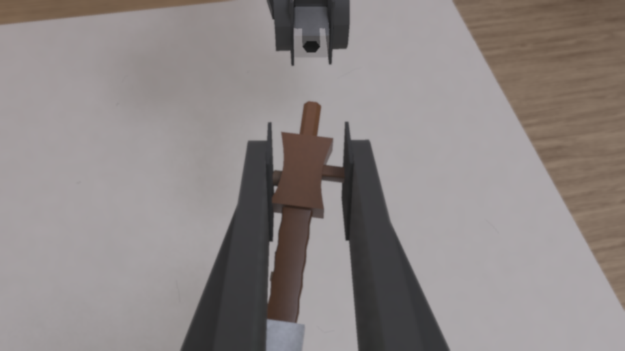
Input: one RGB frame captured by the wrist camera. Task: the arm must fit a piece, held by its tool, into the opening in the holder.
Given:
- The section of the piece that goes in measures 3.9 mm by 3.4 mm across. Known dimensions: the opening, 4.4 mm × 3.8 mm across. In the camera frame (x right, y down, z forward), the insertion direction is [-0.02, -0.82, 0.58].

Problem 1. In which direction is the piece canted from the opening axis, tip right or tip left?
right
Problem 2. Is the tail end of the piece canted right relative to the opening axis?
no
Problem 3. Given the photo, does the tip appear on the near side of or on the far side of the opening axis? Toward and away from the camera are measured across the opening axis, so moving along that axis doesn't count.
near side
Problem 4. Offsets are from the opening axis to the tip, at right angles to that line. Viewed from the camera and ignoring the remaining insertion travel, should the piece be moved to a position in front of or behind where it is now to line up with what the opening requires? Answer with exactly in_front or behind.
behind
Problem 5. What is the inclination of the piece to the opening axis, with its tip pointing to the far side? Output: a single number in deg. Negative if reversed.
-17
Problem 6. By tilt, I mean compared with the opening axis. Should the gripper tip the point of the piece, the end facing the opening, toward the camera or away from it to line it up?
Away from it
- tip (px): (312, 104)
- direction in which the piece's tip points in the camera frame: [0.13, -0.94, 0.31]
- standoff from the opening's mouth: 20.2 mm
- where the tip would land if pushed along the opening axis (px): (310, 41)
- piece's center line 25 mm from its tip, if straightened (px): (315, 199)
